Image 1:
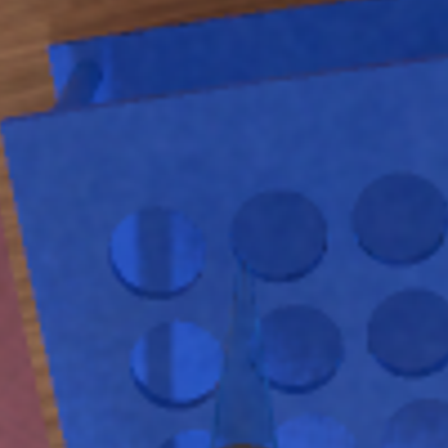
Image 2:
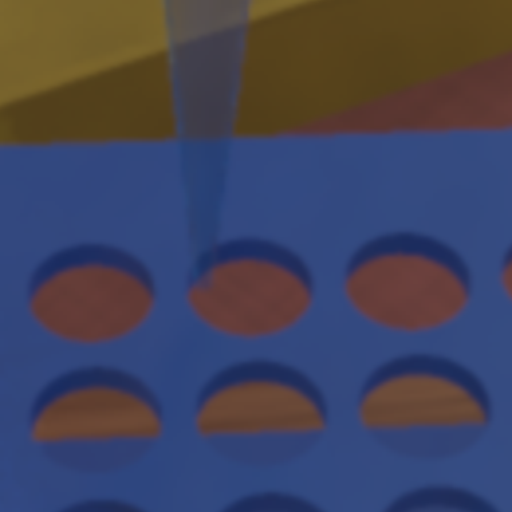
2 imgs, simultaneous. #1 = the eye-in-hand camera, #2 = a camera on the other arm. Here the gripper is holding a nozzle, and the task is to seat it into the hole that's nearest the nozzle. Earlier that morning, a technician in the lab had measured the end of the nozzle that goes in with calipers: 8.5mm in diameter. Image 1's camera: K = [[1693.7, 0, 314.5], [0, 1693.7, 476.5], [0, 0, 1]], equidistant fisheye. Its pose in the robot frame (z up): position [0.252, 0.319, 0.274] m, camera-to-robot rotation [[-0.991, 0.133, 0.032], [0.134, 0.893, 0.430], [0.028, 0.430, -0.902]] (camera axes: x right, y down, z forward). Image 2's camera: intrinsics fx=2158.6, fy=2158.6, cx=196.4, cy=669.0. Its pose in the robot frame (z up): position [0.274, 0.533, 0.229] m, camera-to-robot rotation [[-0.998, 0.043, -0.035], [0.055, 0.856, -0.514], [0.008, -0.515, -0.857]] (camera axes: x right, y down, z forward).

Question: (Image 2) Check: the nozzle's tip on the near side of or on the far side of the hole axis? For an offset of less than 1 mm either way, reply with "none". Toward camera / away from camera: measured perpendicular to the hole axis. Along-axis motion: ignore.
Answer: Near side

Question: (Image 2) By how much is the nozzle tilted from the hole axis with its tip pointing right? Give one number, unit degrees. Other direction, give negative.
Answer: 0

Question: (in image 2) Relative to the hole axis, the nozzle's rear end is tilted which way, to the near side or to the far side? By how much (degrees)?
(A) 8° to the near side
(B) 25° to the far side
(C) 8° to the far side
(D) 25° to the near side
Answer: A

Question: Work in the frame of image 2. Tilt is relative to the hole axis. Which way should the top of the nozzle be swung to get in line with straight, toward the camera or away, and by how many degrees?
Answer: Away from the camera, 8°

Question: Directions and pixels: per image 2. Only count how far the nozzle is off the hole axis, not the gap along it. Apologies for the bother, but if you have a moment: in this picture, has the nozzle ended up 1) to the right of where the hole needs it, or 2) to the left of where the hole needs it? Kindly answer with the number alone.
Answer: 2

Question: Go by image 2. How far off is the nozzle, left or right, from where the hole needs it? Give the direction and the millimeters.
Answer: 4.8 mm left
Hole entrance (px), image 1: (278, 236)
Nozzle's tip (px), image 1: (243, 266)
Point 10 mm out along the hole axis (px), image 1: (279, 260)
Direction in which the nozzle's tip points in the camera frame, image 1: [-0.04, -0.55, 0.84]
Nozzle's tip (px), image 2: (202, 283)
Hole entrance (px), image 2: (249, 286)
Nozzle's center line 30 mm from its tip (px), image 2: (205, 93)
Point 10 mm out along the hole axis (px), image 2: (252, 219)
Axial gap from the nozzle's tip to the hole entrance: 3.5 mm
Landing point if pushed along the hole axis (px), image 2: (202, 305)
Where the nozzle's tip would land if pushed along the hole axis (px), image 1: (244, 258)

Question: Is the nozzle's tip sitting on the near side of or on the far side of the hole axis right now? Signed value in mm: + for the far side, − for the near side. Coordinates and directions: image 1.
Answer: +3.0

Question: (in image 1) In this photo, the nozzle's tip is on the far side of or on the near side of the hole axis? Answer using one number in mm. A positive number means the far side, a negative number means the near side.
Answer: +3.0
